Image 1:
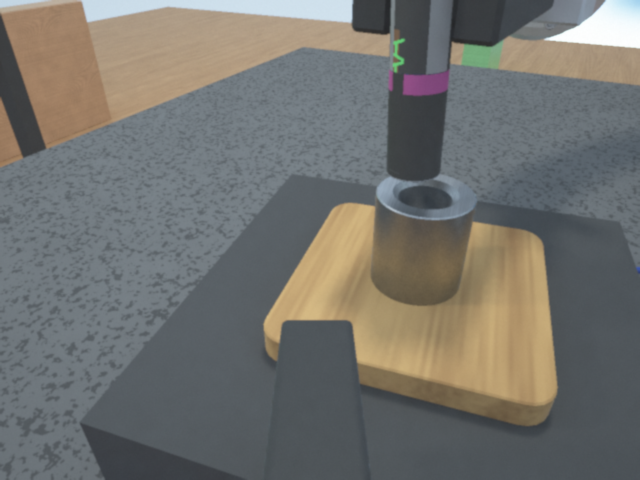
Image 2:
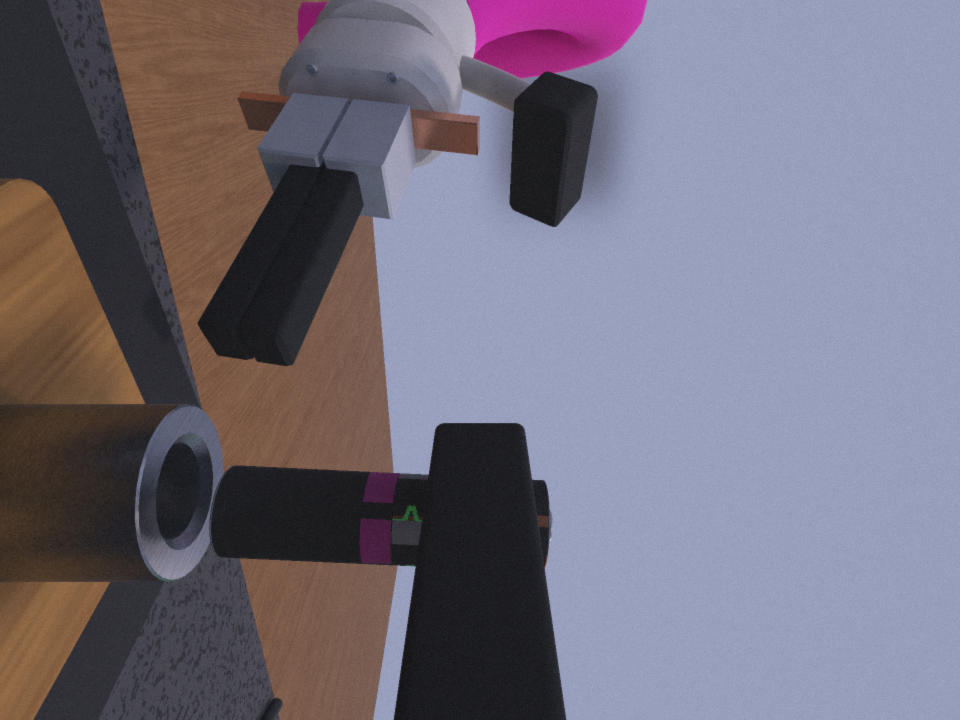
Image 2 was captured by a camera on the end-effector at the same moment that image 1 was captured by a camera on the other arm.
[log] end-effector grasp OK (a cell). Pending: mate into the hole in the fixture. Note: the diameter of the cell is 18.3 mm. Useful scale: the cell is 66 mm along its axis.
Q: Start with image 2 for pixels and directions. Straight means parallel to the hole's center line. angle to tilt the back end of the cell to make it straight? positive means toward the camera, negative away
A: +2°
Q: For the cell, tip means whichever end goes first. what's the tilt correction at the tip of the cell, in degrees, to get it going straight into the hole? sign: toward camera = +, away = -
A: -2°
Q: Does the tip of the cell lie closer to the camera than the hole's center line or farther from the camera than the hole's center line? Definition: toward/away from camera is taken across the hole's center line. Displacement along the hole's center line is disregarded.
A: Farther
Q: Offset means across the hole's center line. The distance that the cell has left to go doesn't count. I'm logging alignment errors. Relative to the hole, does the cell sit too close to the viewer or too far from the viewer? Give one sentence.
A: It sits too far from the viewer.
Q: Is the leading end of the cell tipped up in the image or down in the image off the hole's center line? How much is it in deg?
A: 3° up
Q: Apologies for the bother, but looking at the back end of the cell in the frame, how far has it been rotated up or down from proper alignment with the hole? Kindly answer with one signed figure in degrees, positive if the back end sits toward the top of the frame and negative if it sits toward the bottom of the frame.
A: -3°
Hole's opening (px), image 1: (425, 193)
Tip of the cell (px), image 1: (413, 171)
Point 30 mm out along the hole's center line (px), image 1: (437, 108)
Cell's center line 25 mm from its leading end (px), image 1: (417, 99)
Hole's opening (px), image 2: (187, 490)
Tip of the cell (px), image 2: (227, 510)
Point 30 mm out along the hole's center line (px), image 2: (336, 489)
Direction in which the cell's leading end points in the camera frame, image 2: [-1.00, -0.05, -0.02]
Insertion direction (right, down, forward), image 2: [-1.00, 0.00, 0.00]
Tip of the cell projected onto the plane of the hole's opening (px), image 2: (193, 510)
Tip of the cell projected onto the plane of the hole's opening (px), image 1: (410, 189)
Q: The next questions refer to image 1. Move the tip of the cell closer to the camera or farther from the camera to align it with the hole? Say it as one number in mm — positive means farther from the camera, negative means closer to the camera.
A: -1.3
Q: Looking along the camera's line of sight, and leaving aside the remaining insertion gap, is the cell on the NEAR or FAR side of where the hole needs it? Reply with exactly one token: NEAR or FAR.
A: FAR
